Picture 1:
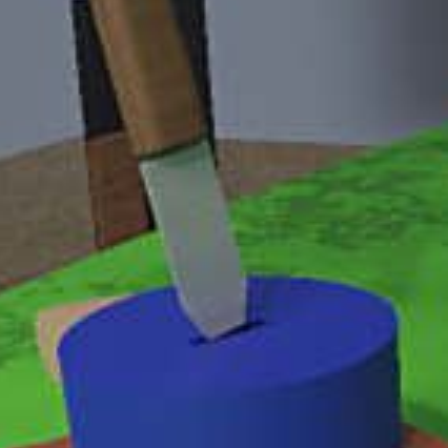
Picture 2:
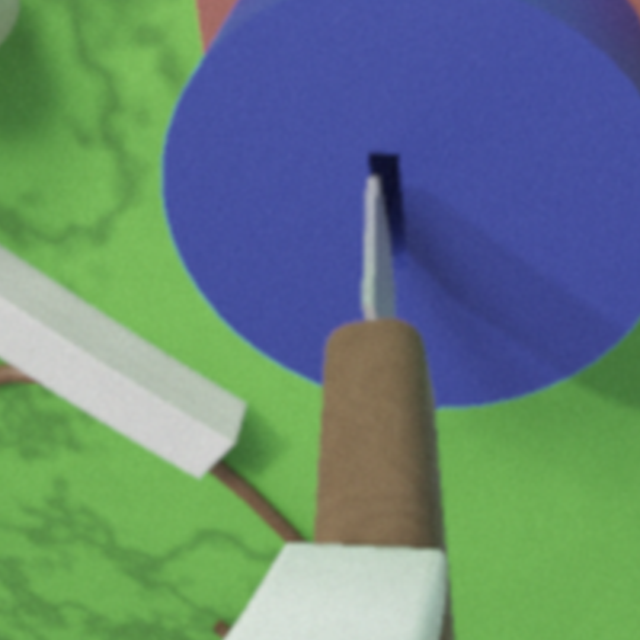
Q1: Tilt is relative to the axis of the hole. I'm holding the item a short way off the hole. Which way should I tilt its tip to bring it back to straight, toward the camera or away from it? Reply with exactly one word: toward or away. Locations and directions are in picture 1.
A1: away
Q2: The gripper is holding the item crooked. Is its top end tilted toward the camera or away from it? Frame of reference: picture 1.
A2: away
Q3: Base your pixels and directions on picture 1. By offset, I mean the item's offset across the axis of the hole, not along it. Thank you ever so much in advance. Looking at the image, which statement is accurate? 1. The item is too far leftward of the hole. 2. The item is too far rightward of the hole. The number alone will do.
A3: 1
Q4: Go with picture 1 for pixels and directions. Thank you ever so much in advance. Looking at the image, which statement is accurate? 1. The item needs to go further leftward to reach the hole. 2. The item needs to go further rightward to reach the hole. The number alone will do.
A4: 2
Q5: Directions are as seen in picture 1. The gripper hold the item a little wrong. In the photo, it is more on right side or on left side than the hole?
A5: Left side
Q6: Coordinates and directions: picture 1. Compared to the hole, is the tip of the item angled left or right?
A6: Right.
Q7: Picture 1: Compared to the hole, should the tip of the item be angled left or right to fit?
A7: Left.
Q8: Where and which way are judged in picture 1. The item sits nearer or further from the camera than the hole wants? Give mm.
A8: Nearer, 1 mm.
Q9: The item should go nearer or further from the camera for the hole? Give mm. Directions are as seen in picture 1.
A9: Further, 1 mm.
